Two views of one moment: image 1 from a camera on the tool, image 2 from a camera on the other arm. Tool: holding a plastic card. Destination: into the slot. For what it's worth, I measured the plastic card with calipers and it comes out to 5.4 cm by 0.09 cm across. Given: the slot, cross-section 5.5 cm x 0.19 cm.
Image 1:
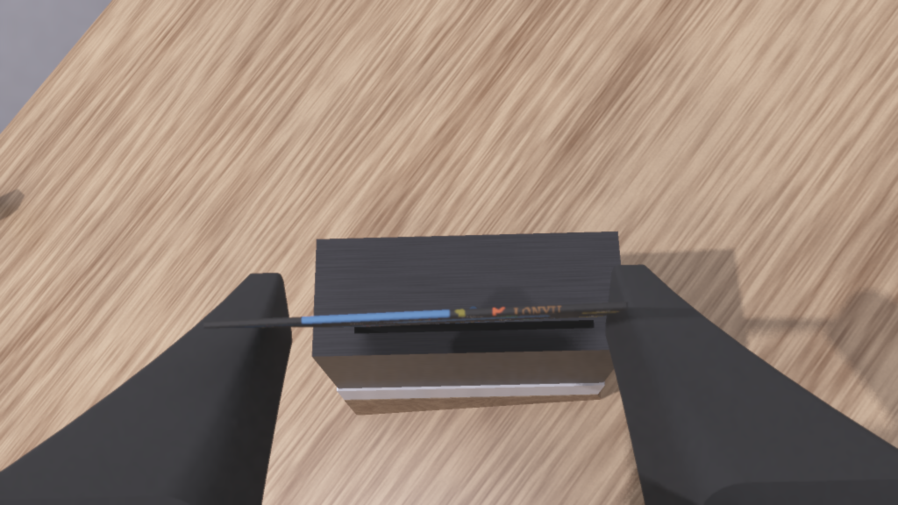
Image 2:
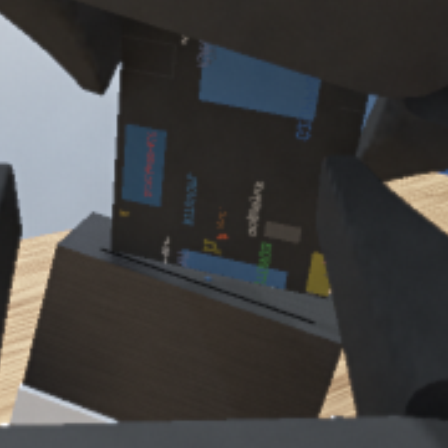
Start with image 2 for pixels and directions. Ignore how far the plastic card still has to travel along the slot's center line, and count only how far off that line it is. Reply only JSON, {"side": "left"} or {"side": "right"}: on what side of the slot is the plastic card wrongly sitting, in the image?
{"side": "right"}

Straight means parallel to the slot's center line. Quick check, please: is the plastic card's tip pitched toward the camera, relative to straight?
No

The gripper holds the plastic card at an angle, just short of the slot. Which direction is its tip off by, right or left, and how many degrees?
Right, 8 degrees
